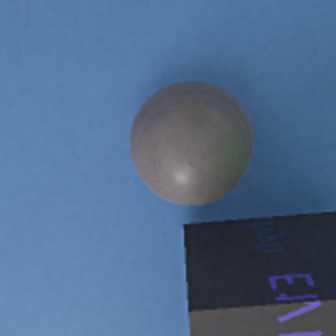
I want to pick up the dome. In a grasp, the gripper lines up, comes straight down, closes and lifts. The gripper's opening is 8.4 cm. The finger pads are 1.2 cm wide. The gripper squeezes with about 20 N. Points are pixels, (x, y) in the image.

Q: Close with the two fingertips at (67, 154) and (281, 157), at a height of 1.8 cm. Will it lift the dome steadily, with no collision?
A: No.
